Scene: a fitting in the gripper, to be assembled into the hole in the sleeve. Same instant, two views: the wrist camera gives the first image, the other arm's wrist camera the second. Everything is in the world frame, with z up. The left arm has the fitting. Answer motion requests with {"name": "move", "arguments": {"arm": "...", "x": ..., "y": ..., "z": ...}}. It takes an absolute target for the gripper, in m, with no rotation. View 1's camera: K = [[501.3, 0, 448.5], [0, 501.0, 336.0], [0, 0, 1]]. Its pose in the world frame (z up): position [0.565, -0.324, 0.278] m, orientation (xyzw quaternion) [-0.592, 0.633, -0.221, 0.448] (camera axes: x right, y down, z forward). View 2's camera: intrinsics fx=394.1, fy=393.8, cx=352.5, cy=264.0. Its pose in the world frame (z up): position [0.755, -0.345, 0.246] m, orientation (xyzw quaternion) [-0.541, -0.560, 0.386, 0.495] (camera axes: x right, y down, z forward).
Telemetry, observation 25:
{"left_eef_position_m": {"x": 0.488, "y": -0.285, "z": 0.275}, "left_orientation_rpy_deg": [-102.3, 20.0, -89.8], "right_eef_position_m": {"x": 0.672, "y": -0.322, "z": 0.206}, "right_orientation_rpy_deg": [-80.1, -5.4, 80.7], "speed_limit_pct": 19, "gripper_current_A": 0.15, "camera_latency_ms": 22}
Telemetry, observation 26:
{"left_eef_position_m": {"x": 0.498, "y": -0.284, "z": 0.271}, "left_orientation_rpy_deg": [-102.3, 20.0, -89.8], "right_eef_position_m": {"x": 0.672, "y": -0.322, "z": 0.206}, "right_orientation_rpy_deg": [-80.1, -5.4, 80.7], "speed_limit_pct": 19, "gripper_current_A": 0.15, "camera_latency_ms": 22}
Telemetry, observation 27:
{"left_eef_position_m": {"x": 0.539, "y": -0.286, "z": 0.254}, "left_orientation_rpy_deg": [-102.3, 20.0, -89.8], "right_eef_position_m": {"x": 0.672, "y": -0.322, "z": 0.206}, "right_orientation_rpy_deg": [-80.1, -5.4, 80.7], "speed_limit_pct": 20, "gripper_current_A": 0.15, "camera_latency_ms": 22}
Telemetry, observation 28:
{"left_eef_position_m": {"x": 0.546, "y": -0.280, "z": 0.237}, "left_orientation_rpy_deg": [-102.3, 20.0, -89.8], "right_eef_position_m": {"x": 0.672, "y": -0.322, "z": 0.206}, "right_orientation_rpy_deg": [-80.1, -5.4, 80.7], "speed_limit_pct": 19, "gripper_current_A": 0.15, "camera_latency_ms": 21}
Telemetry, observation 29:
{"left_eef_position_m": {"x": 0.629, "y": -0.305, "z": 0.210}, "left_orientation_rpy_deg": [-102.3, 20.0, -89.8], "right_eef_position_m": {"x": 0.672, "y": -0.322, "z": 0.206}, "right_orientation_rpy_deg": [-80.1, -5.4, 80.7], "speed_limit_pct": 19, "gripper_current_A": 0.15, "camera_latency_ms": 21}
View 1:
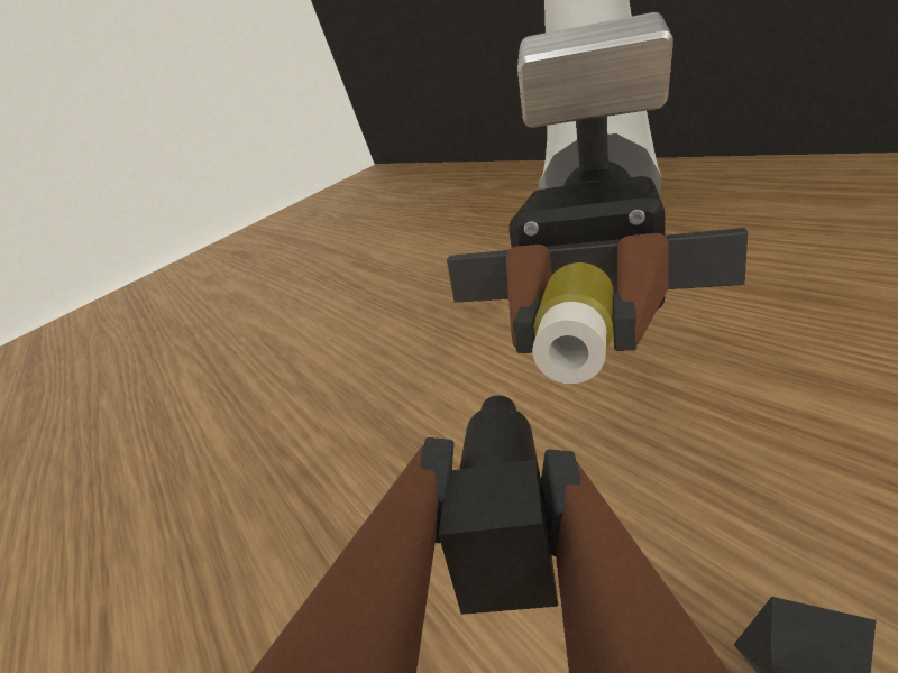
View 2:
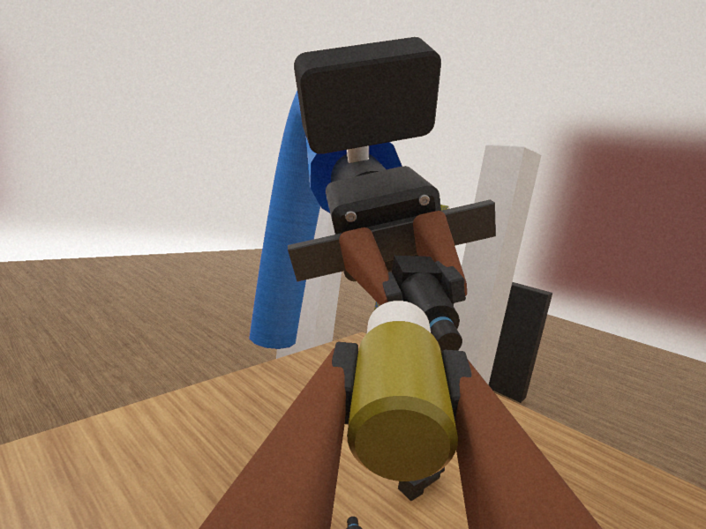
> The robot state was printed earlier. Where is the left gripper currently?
{"x": 0.629, "y": -0.305, "z": 0.210}
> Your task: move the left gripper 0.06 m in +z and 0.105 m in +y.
{"name": "move", "arguments": {"arm": "left", "x": 0.629, "y": -0.200, "z": 0.270}}
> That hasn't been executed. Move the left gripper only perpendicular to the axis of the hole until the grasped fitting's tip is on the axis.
{"name": "move", "arguments": {"arm": "left", "x": 0.628, "y": -0.321, "z": 0.218}}
